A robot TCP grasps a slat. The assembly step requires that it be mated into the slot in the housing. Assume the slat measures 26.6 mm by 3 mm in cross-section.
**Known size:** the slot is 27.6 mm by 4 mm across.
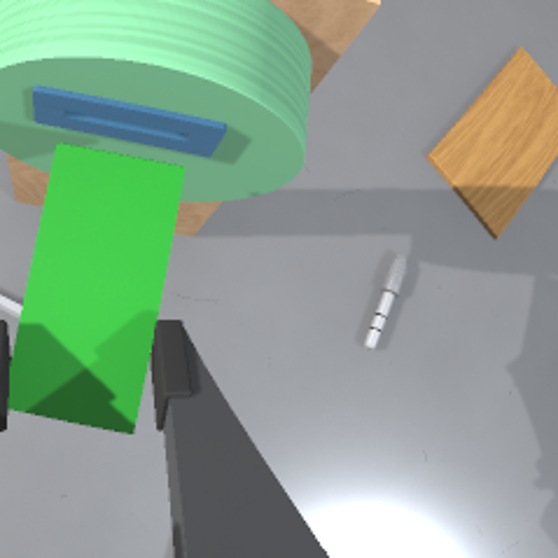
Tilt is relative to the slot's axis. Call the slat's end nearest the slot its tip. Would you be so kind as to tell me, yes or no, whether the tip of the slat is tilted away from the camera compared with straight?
No
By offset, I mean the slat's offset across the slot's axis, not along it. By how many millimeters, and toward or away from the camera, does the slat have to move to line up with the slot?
4.3 mm away from the camera.
